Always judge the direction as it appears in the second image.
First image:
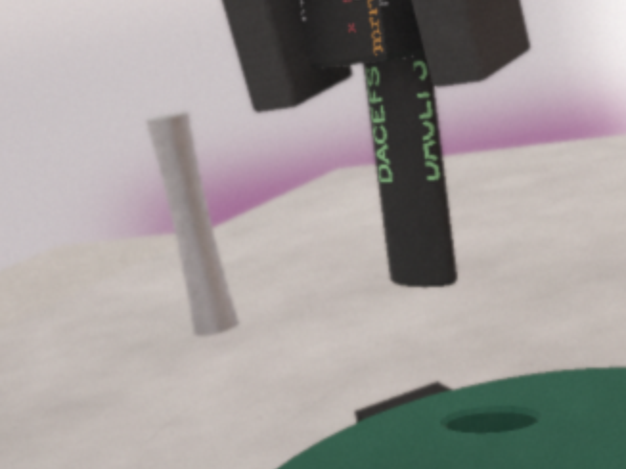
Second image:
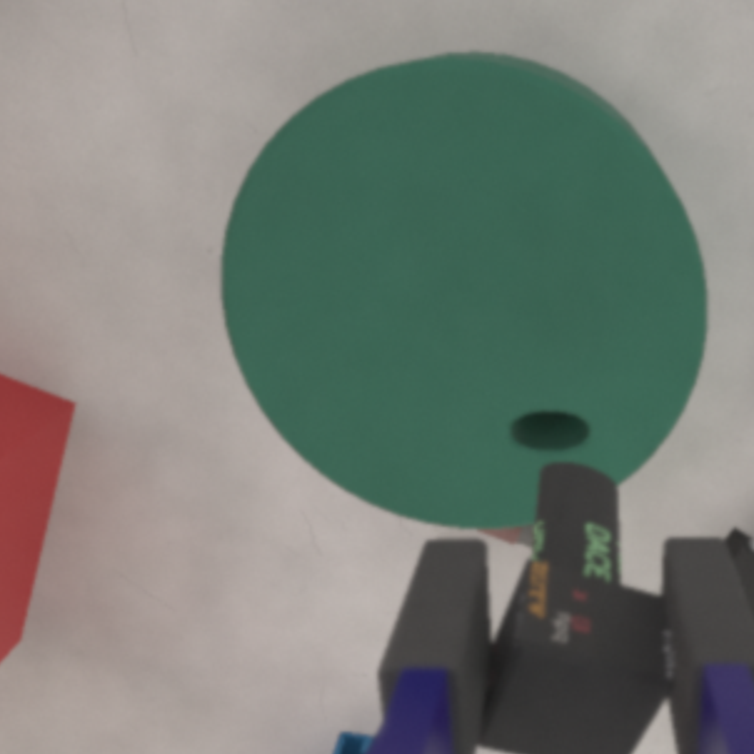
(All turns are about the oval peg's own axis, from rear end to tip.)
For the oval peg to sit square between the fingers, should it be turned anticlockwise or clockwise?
anticlockwise
